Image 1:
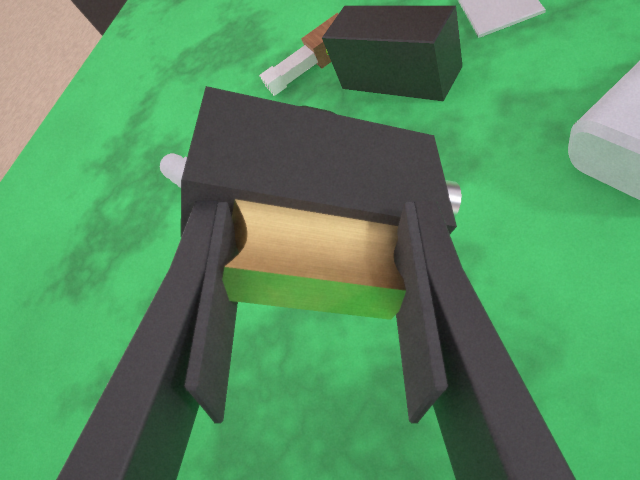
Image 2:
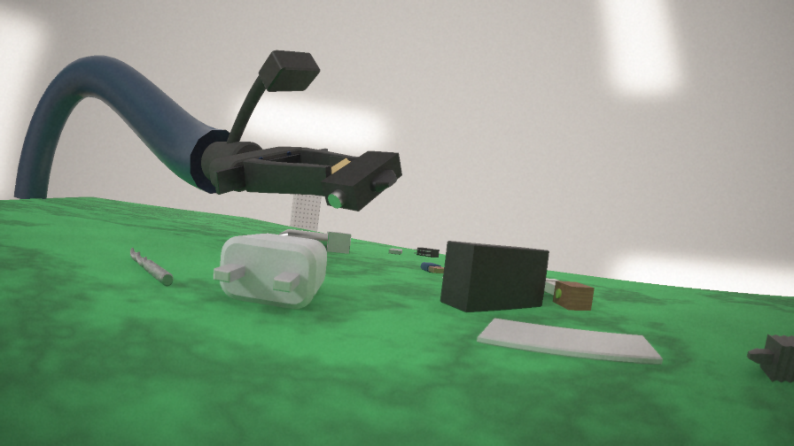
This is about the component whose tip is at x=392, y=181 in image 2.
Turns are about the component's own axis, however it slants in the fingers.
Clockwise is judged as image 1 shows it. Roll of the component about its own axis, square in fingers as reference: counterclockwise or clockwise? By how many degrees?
clockwise, 15 degrees

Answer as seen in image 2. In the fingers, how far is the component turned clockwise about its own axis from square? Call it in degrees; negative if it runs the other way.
-15

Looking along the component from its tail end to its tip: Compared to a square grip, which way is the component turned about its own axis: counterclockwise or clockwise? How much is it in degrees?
clockwise, 15 degrees
